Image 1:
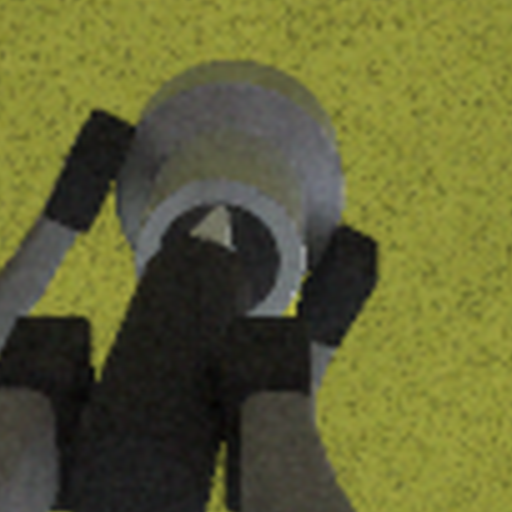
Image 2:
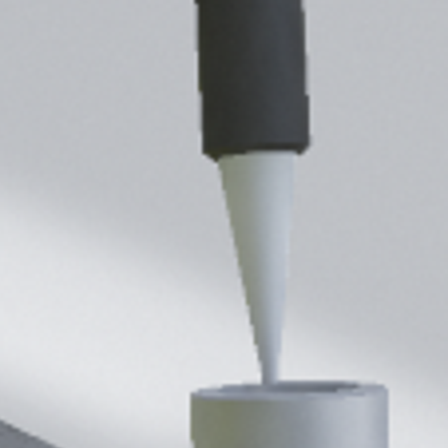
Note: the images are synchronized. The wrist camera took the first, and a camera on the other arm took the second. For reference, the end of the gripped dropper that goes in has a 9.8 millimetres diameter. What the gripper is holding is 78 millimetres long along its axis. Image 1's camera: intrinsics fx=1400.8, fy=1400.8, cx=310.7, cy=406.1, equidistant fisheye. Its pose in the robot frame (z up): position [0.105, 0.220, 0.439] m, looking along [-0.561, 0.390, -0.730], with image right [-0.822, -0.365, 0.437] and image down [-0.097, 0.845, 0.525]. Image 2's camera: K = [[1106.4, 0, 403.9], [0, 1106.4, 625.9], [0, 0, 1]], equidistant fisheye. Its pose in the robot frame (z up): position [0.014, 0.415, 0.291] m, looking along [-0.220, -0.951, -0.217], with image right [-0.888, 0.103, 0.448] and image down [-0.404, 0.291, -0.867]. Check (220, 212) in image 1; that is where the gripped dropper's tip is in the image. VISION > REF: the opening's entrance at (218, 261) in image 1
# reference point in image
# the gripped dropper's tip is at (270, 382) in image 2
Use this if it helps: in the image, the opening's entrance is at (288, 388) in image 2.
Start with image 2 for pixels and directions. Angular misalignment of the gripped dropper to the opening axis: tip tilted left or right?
Right

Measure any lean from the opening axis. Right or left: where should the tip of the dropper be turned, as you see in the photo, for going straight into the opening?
left

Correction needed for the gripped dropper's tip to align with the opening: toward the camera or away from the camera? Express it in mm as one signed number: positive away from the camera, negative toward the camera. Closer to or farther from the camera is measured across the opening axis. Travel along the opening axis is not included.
-6.9

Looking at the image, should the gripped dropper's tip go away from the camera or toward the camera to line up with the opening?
Toward

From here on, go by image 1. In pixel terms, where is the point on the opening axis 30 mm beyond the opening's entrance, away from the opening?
(205, 344)

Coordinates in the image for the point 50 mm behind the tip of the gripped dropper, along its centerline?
(173, 361)

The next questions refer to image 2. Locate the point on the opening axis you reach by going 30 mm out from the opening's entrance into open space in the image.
(284, 138)

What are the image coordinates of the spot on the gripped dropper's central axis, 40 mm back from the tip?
(252, 66)

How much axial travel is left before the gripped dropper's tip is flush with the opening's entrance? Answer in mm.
0.2 mm

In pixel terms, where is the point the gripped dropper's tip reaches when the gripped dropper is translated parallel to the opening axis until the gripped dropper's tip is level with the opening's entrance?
(270, 384)

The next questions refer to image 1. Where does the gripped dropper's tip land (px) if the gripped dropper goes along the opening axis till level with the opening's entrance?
(220, 211)

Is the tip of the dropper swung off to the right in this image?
Yes.

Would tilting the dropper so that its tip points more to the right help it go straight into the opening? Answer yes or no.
no
